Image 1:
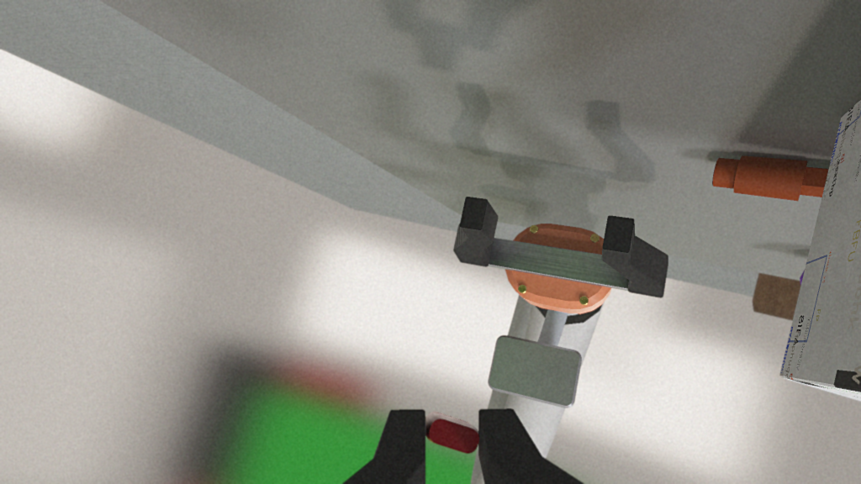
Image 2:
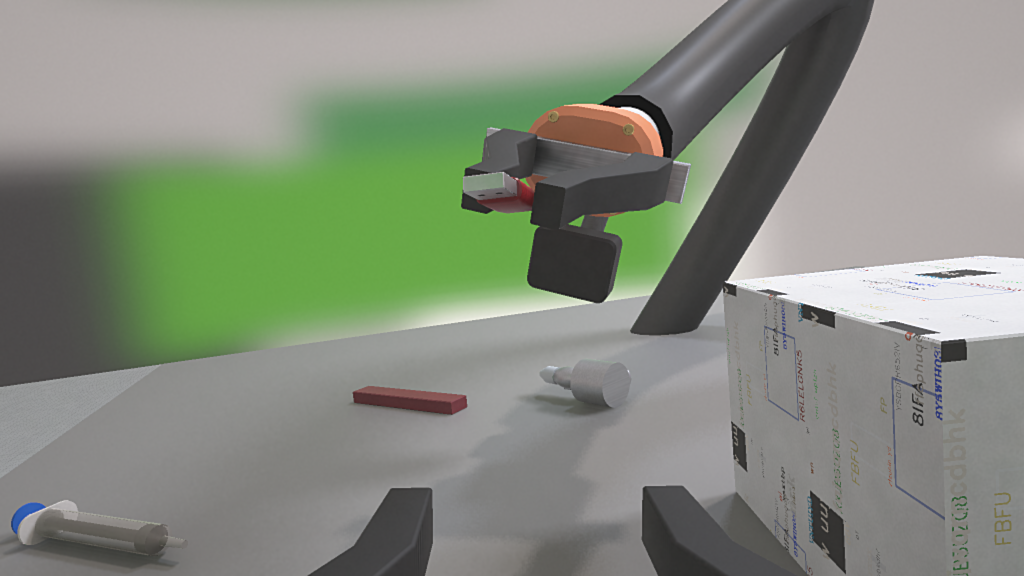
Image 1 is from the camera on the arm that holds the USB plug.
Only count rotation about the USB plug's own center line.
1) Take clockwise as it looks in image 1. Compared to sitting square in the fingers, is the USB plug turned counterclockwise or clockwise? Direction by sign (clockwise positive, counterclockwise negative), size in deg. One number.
17.4
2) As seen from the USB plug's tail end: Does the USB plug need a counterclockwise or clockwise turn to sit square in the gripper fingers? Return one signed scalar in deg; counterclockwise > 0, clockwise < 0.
17.4
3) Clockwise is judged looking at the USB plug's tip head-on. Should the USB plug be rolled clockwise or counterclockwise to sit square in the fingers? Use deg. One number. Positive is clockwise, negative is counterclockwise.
17.4
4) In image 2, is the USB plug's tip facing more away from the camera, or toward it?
toward
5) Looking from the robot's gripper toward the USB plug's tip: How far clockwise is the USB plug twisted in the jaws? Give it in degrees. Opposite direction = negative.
17.4
